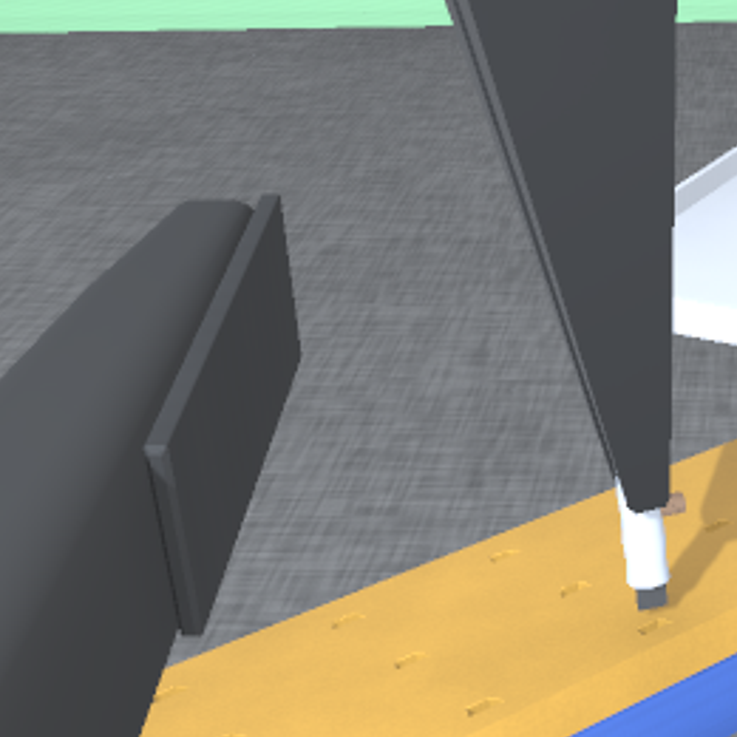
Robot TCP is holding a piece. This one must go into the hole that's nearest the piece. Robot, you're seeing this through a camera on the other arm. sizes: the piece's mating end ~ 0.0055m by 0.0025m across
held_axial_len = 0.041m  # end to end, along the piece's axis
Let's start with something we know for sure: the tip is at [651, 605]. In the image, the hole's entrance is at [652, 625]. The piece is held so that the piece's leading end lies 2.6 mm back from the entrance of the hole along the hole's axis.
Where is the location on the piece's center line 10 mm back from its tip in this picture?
[645, 554]

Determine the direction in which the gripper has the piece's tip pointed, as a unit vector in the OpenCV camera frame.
[0.08, 0.95, 0.30]

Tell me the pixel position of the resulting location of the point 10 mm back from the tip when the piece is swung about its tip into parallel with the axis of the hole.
[642, 553]

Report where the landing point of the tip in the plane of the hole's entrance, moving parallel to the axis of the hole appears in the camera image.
[653, 618]

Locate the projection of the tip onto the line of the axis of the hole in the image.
[650, 612]

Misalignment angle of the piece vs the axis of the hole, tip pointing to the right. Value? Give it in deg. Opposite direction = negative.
-3

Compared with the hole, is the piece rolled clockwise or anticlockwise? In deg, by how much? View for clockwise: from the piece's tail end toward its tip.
Can't tell exactly from this view: somewhere between 30 degrees clockwise and 13 degrees anticlockwise. A closer look or another angle would help.

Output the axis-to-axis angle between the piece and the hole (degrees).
6
